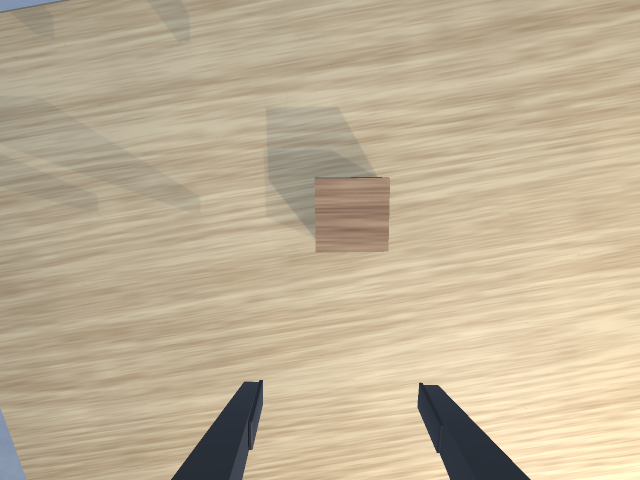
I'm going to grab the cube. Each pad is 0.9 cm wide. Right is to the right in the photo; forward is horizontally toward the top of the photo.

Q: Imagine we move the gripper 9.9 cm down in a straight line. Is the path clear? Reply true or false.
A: true
